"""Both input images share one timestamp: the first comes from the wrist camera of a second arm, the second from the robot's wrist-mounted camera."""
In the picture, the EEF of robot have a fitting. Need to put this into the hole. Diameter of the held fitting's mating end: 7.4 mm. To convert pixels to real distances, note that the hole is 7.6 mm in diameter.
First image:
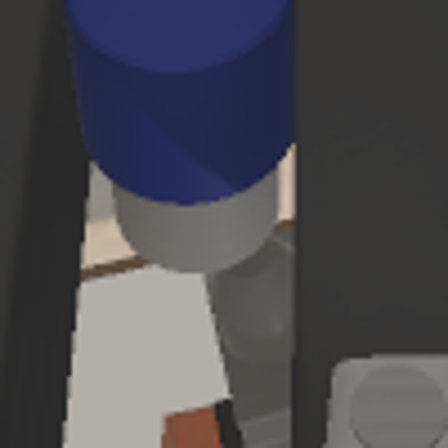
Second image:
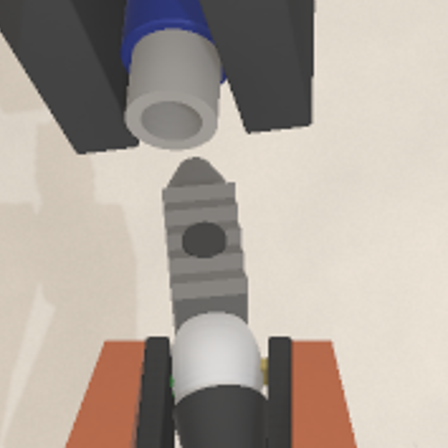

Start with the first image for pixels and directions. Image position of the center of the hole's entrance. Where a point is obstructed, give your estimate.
(197, 201)
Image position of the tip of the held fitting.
(248, 253)
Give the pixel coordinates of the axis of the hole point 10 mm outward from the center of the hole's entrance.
(204, 281)
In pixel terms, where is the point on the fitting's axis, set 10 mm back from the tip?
(272, 329)
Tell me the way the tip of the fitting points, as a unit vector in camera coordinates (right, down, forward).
[-0.16, -0.74, -0.65]
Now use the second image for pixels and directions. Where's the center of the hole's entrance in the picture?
(171, 121)
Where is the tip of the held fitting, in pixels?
(194, 168)
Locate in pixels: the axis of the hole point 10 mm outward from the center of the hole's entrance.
(165, 186)
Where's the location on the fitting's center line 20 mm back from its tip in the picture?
(209, 304)
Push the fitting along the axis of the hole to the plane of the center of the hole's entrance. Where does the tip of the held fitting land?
(198, 120)
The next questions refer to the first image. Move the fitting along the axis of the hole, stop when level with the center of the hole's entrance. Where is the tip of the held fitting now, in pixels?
(244, 195)
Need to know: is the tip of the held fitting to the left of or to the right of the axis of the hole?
Right
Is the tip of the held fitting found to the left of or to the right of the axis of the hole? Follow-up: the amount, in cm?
0.33 cm right
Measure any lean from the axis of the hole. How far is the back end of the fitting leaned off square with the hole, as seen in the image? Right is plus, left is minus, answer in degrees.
9°
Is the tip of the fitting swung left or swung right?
It's swung left.
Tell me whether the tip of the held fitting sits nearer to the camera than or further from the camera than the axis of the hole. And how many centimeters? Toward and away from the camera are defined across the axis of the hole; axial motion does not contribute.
0.02 cm further
